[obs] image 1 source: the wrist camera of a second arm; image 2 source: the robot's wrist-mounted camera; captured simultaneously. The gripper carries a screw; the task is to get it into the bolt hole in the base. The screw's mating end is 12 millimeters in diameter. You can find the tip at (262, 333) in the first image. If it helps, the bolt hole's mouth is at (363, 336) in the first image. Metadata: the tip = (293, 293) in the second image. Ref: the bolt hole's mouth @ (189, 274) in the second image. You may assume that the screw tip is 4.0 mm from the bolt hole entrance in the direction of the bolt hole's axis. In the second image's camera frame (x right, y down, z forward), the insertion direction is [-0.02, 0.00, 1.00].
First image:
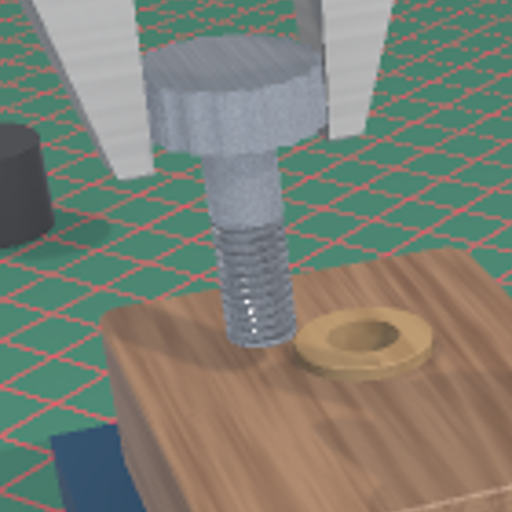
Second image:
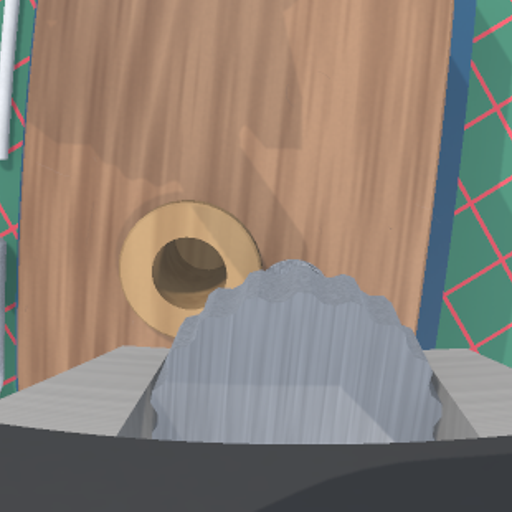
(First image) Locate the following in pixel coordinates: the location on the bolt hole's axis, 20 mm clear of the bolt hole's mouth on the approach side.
(352, 226)
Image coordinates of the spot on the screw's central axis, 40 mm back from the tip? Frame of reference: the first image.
(231, 100)
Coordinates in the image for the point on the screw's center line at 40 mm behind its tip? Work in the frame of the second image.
(295, 403)
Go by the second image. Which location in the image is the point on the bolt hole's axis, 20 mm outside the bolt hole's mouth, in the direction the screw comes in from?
(169, 312)
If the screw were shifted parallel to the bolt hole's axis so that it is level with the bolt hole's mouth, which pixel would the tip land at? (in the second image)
(292, 286)
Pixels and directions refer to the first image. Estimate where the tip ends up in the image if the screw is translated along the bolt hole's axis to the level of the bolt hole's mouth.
(265, 355)
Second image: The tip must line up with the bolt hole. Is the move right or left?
left
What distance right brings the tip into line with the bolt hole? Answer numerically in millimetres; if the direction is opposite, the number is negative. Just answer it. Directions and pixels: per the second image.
-16.9
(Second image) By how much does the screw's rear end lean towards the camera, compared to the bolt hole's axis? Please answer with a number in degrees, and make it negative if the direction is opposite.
0
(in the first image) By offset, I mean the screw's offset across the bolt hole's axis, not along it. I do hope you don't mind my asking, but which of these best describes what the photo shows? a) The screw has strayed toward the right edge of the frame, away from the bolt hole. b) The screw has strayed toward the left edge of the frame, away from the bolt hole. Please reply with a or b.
b
